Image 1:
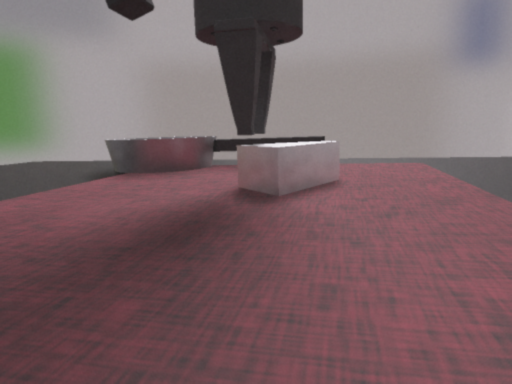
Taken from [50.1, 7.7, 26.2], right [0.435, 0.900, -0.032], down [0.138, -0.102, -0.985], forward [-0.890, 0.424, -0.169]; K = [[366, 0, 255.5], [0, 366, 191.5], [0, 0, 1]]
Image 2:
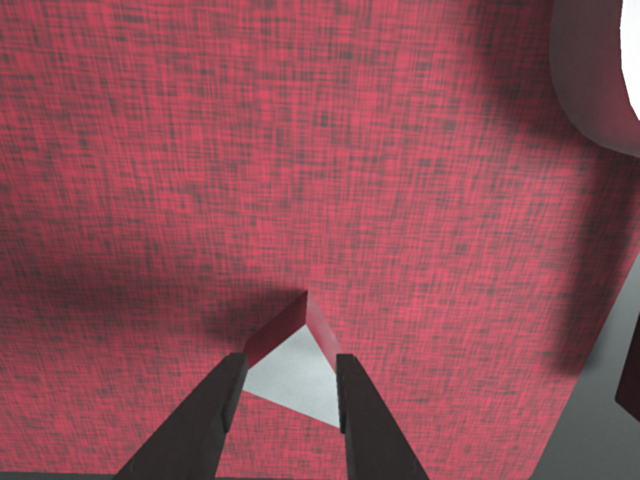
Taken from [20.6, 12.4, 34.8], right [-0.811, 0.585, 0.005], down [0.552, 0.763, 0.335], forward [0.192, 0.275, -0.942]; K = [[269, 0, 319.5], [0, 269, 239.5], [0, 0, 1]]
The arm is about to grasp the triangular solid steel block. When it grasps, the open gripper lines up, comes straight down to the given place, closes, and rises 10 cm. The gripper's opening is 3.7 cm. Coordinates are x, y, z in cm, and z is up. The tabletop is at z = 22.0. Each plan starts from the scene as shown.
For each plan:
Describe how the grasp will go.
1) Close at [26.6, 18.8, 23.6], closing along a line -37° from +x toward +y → It slips out as the fingers close.
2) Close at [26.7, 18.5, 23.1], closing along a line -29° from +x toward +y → It slips out as the fingers close.
